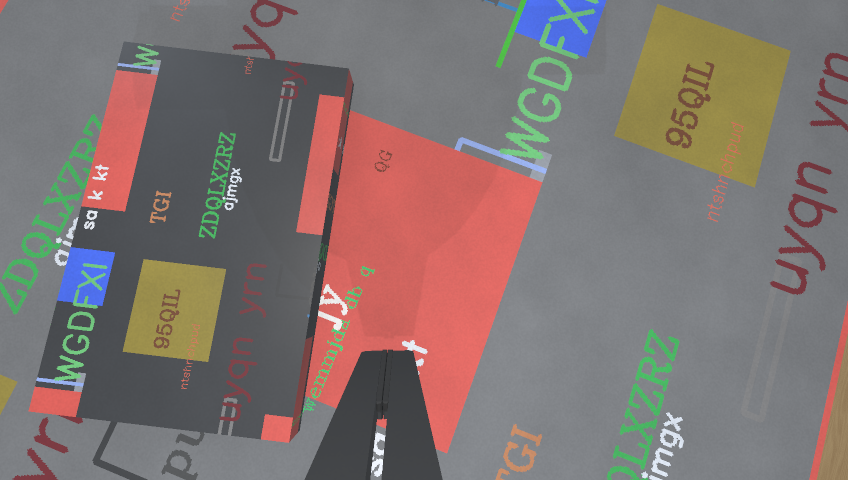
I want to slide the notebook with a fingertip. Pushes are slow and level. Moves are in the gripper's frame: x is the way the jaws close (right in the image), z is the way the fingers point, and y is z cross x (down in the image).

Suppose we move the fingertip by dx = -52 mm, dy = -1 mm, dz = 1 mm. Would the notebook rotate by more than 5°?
Yes
